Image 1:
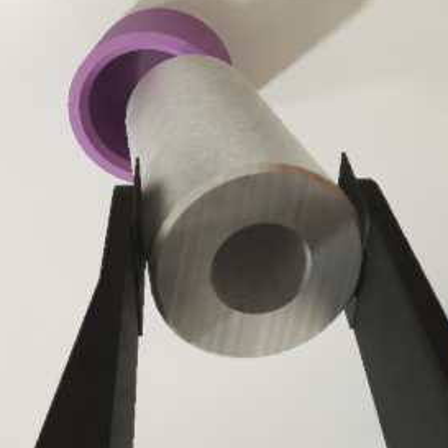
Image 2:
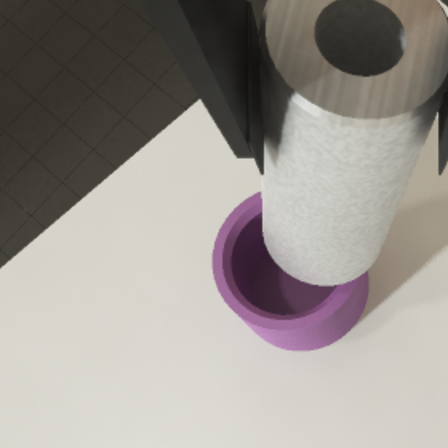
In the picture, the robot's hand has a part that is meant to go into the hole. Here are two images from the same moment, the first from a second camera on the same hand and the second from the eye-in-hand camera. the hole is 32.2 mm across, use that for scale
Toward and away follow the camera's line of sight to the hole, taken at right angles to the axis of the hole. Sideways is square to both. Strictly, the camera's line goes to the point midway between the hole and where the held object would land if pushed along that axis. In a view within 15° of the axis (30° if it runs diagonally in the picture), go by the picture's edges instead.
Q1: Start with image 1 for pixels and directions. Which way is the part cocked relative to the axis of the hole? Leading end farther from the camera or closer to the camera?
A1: Farther

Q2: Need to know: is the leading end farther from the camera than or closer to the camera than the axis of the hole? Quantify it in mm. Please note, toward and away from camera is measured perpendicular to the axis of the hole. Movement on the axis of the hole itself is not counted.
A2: 6.2 mm closer

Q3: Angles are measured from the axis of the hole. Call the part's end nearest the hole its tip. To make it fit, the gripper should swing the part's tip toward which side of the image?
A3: Right

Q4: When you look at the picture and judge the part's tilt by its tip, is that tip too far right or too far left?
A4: The tip is too far left.
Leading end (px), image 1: (192, 119)
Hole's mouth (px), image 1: (149, 112)
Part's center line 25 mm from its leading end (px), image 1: (210, 159)
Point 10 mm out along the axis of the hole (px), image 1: (143, 127)
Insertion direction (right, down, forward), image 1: [0.07, -0.35, 0.93]
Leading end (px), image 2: (323, 228)
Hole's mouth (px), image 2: (286, 256)
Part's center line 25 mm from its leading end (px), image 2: (333, 176)
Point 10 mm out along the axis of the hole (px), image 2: (278, 242)
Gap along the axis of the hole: 11.0 mm
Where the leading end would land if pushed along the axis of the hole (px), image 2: (329, 244)
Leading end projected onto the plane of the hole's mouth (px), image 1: (195, 102)

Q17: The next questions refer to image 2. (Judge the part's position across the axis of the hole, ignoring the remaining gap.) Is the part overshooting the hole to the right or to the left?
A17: right
